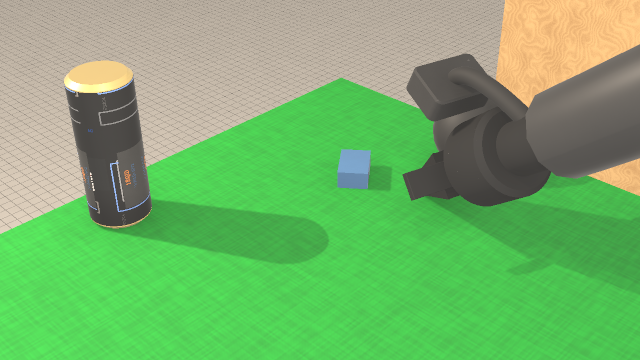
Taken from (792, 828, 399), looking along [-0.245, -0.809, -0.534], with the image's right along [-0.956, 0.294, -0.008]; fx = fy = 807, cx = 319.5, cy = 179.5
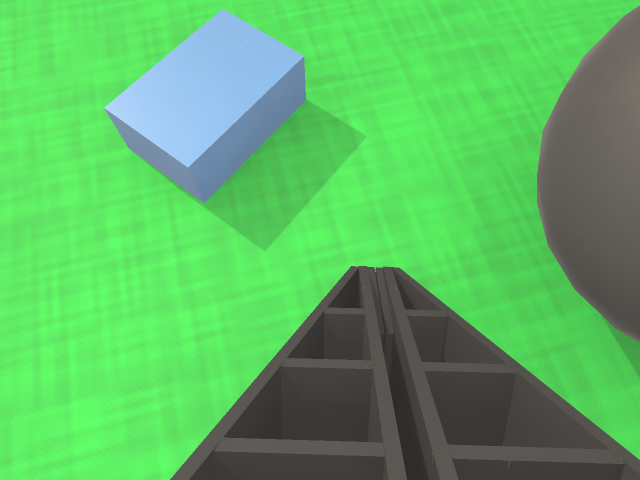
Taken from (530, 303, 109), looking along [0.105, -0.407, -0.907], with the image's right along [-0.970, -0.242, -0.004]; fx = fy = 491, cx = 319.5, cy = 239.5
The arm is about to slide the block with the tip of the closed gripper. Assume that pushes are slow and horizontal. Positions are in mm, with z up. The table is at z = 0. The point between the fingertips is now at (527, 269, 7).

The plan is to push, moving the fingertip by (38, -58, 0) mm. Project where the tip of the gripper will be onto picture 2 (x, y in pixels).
(278, 71)

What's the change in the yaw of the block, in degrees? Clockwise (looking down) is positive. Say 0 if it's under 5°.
-21
